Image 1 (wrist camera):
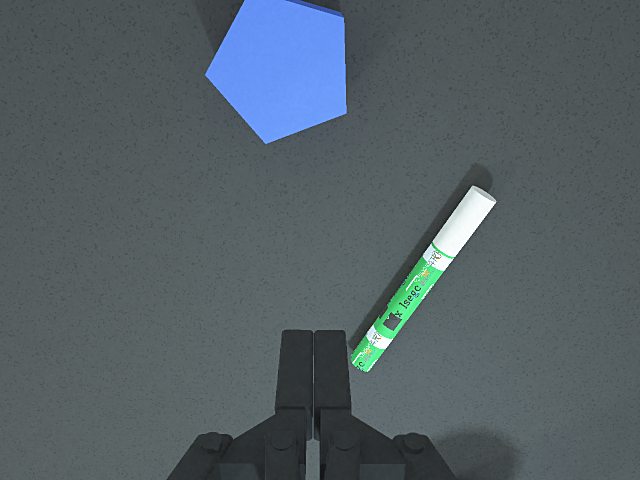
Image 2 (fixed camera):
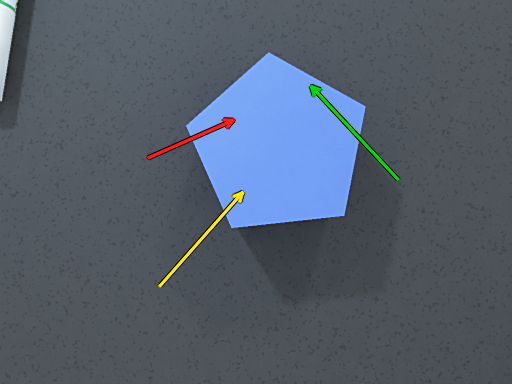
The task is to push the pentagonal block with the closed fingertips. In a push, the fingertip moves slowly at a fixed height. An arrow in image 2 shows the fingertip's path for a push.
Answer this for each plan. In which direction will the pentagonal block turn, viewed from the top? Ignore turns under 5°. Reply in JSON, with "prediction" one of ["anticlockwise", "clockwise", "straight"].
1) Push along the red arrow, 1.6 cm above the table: {"prediction": "clockwise"}
